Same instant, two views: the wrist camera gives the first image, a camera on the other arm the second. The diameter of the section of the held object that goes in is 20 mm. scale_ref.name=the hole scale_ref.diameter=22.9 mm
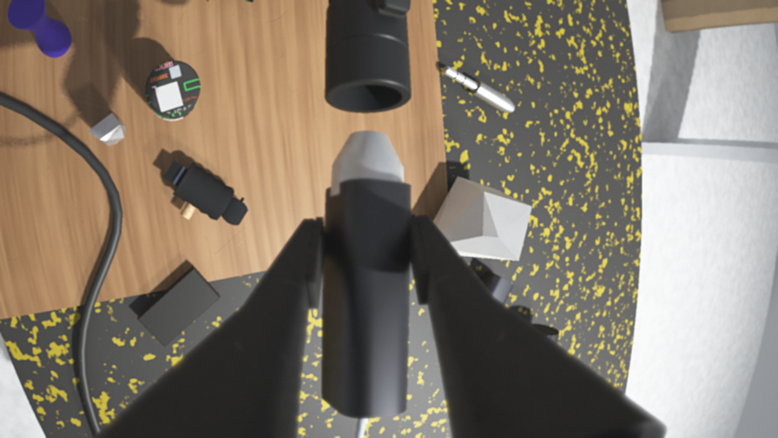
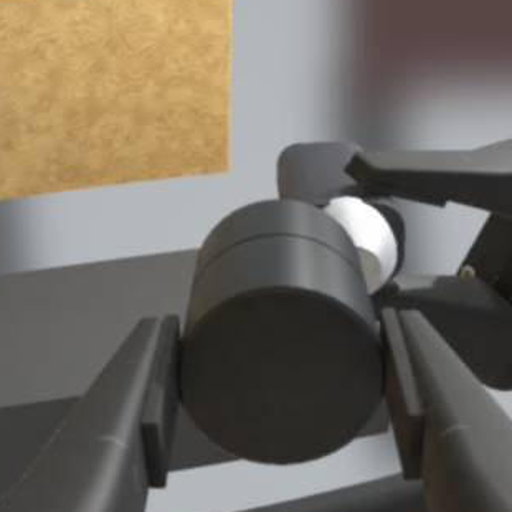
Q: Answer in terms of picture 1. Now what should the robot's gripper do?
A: Swing the held object's tail end 3.2° right, pivoting on its tip. Shift the held object 17.1 mm away from the camera. Then push it straight in.
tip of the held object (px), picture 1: [368, 136]
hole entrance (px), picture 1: [368, 98]
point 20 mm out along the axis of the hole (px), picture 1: [369, 155]
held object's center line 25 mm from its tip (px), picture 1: [365, 223]
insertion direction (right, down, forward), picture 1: [-0.04, -0.99, 0.11]
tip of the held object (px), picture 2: [354, 271]
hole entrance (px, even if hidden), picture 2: [278, 277]
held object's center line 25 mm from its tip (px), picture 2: [341, 231]
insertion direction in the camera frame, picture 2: [0.06, 0.46, -0.89]
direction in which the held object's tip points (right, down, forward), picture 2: [0.09, 0.42, -0.90]
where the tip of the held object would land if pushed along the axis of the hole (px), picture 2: [364, 314]
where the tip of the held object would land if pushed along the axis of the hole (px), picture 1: [367, 76]
